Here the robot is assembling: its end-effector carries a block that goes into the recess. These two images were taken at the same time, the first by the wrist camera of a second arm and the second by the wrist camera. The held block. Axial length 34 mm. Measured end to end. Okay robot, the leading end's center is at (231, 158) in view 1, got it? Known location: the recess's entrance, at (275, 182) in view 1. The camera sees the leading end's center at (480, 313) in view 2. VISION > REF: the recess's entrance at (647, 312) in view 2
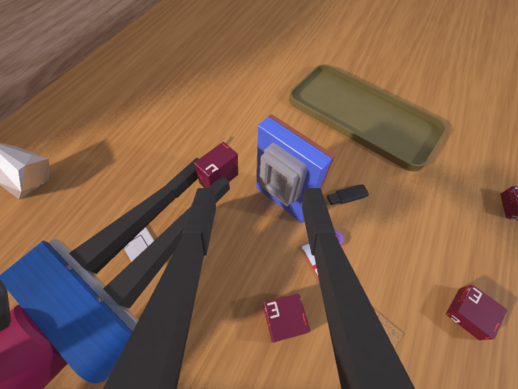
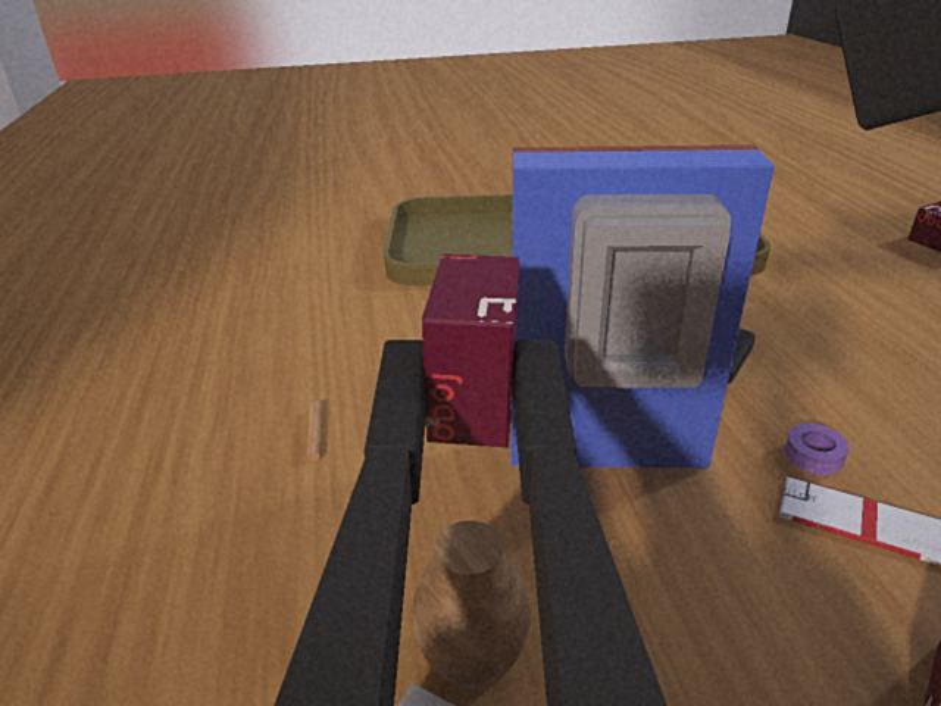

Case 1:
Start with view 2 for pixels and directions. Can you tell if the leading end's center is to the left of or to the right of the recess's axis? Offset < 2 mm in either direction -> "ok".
left
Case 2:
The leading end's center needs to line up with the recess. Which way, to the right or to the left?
right
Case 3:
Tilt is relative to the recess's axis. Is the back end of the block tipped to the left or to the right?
left
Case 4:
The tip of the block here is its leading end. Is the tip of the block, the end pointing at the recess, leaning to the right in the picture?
Yes
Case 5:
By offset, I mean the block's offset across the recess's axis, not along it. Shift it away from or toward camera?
Away
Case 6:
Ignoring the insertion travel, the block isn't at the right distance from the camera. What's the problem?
It's too close to the camera.
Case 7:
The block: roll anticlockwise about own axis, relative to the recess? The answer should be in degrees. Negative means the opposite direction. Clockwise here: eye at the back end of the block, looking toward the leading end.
-1.4
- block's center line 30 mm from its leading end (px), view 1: (206, 177)
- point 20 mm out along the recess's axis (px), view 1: (260, 196)
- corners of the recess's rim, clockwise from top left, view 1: (267, 164), (286, 178), (282, 198), (265, 185)
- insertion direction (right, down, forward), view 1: [0.66, -0.64, 0.39]
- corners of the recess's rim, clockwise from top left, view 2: (614, 253), (696, 252), (677, 365), (603, 365)
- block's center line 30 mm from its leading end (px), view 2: (468, 378)
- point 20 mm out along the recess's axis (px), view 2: (660, 352)
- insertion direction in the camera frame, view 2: [0.05, -0.54, 0.84]
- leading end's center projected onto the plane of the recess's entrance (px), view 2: (481, 294)
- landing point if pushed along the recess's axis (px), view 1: (238, 152)
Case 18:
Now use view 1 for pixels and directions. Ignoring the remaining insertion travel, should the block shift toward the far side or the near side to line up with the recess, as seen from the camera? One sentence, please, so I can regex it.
It should shift toward the near side.
